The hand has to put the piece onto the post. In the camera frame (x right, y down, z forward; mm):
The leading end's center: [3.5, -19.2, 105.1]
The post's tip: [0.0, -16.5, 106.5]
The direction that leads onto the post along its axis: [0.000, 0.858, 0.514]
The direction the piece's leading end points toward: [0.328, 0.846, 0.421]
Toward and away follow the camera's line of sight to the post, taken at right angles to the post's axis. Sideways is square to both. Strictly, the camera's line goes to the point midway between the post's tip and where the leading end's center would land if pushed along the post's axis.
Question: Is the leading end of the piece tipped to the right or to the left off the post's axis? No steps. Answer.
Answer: Right
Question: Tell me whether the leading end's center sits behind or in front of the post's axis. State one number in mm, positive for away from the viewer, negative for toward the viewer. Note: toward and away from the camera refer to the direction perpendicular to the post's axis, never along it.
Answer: 0
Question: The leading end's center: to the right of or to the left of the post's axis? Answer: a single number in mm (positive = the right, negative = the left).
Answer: 3
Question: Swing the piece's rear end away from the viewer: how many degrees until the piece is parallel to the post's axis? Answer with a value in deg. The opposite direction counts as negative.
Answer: -4
